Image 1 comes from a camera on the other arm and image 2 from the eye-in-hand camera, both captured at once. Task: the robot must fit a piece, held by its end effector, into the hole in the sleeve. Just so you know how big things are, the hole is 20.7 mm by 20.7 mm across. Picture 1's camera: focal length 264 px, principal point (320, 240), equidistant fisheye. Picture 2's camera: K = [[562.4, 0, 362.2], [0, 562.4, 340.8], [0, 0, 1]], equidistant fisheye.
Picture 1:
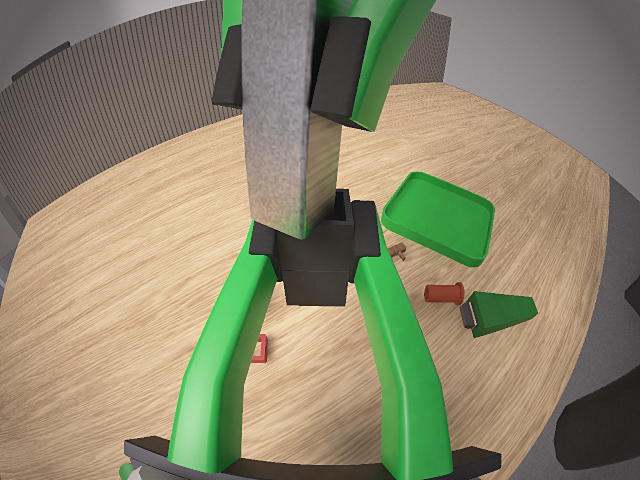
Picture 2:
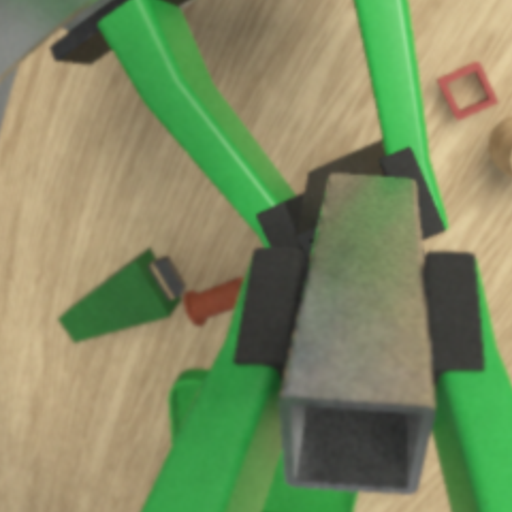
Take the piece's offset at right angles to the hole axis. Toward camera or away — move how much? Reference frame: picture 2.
14 mm away from the camera.
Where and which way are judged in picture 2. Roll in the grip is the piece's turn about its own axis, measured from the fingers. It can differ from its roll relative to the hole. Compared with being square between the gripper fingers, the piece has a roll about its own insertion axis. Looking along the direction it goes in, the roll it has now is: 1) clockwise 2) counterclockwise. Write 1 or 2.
1
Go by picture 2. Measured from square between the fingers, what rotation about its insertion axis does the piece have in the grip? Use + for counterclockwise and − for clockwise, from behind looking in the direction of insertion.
-3°
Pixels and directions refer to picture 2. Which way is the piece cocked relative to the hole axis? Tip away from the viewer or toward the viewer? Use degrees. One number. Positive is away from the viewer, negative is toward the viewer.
-1
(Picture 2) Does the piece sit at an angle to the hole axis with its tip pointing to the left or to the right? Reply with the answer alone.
Right
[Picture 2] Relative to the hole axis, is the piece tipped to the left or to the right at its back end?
Left
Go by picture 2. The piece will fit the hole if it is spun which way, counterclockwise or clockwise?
counterclockwise
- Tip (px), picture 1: (293, 213)
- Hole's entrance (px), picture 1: (316, 204)
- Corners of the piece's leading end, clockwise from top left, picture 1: (248, 218), (285, 192), (335, 208), (302, 240)
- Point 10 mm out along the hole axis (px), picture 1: (315, 179)
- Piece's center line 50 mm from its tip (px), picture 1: (297, 45)
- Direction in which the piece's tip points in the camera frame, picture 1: [-0.06, 0.78, 0.63]
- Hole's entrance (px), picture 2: (364, 256)
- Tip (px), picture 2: (369, 214)
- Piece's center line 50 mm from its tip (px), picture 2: (360, 358)
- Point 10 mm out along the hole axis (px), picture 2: (365, 278)
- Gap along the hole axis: 4 mm
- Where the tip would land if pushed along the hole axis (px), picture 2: (369, 207)
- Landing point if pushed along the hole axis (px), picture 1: (293, 222)
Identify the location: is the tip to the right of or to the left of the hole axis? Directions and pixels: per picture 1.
Left
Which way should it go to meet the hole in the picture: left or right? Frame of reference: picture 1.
Right
